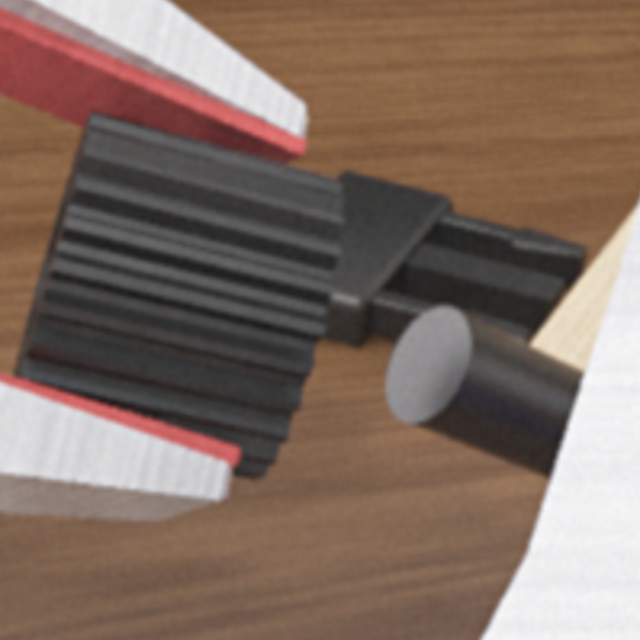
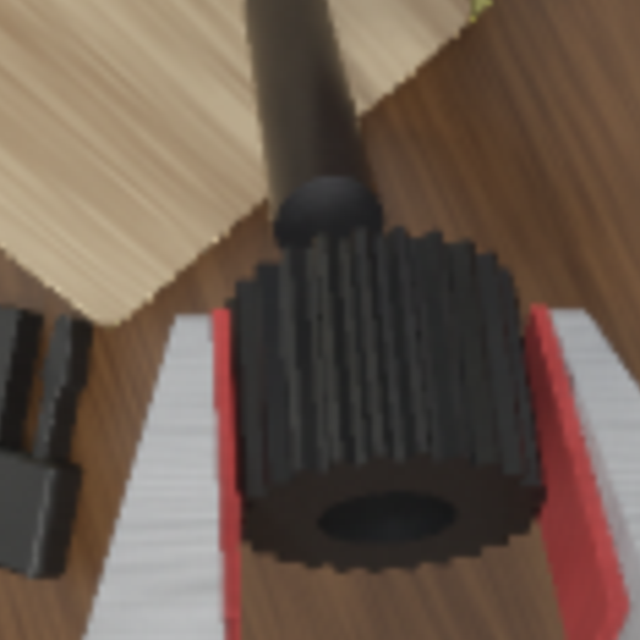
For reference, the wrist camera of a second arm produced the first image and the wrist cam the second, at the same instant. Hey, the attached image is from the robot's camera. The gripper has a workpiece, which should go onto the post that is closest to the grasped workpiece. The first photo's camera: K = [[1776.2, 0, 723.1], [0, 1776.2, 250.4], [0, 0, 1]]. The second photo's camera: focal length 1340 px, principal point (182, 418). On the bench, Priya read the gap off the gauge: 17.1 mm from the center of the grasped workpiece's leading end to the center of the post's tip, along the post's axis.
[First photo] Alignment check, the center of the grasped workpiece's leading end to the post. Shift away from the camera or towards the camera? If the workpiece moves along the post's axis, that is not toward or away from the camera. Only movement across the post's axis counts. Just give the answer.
away
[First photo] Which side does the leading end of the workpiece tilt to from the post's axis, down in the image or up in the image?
up
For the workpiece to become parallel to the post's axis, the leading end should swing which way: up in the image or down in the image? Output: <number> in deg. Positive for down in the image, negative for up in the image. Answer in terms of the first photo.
9
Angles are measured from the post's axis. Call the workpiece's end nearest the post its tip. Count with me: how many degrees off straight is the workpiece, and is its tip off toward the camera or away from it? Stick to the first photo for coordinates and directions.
23 degrees, toward the camera.
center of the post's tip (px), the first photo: (427, 364)
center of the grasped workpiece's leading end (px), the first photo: (295, 328)
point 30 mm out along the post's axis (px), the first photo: (186, 259)
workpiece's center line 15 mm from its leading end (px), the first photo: (137, 289)
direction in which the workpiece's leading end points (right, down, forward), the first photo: [0.89, 0.26, 0.37]
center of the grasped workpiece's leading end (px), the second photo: (368, 309)
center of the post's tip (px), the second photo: (329, 226)
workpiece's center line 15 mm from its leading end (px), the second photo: (380, 441)
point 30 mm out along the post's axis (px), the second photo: (362, 389)
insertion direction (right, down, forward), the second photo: [-0.02, -0.63, 0.78]
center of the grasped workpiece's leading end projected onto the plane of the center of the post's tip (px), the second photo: (349, 223)
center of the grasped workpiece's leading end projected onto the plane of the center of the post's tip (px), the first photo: (427, 384)
